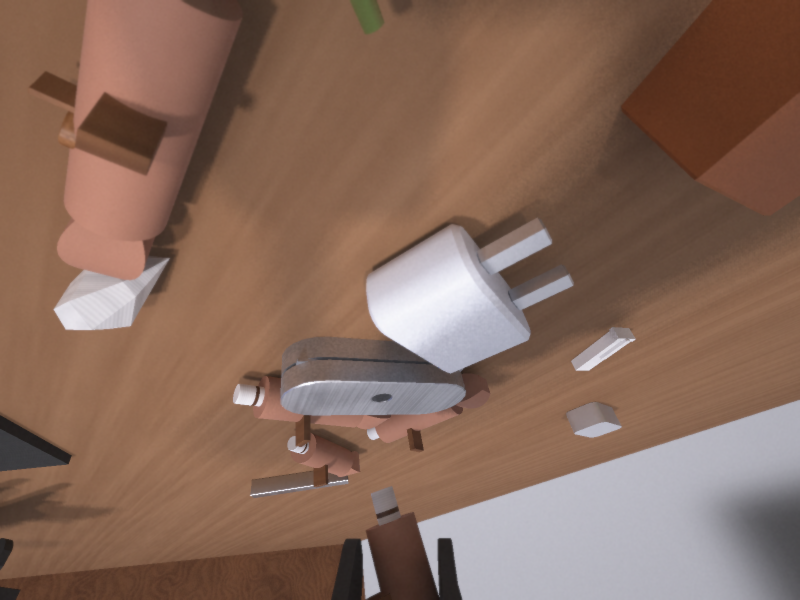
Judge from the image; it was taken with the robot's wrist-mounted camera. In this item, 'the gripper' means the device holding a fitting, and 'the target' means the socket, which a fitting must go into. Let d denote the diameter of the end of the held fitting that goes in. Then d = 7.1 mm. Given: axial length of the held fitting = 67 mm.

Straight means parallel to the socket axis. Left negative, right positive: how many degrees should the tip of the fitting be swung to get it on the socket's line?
9.6°

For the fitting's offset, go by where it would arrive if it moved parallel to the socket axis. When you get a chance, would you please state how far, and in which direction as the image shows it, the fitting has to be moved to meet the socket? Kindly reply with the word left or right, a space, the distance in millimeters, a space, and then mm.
right 4 mm

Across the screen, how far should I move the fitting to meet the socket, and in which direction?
4 mm to the right

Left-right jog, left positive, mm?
-4 mm

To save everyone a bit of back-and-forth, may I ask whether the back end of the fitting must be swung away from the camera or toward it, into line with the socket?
Toward

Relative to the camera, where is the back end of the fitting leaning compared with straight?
Away from the camera
